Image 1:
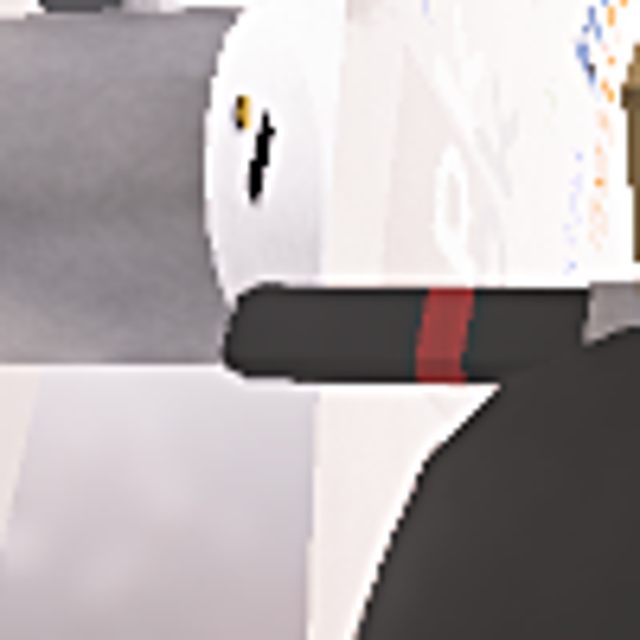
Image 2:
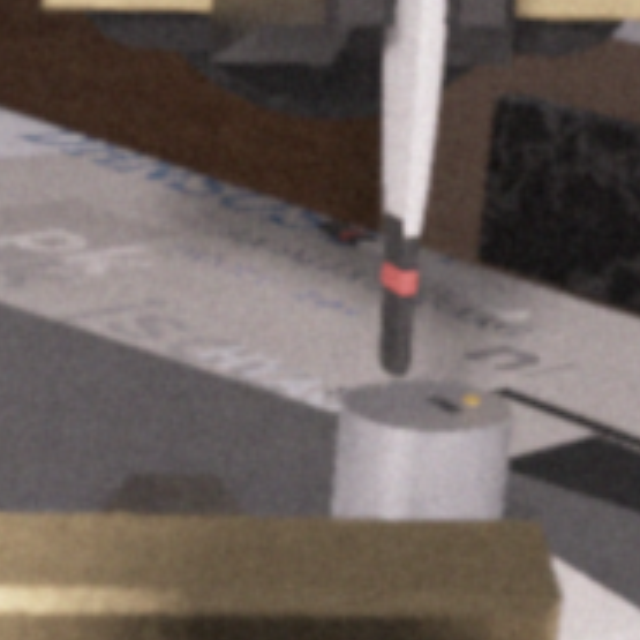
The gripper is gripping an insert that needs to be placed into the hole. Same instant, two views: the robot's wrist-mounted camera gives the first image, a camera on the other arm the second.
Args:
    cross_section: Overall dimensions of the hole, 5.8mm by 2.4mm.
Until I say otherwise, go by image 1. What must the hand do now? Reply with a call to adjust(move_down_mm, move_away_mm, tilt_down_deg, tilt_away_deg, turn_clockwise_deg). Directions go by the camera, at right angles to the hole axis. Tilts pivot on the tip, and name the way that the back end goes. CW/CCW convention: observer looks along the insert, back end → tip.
adjust(-9.5, 6.5, -1, -2, -6)
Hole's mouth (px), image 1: x=260, y=157
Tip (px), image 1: x=232, y=331
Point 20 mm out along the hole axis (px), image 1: x=605, y=150
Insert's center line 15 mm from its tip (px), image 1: x=501, y=335
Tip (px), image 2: x=393, y=372
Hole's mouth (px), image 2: x=444, y=404
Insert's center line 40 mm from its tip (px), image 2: x=413, y=41
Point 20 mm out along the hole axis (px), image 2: x=461, y=240
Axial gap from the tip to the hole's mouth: 0.5 mm
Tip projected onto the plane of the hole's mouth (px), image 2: x=393, y=376
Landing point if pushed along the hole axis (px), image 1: x=223, y=331
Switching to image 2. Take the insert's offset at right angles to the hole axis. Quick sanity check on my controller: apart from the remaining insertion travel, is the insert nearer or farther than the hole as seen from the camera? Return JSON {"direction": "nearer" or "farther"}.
{"direction": "farther"}
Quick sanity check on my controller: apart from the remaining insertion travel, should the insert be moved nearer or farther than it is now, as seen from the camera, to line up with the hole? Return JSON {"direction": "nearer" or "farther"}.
{"direction": "nearer"}
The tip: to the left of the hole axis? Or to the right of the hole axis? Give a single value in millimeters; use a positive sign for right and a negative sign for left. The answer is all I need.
-6.5
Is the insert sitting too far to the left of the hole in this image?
Yes
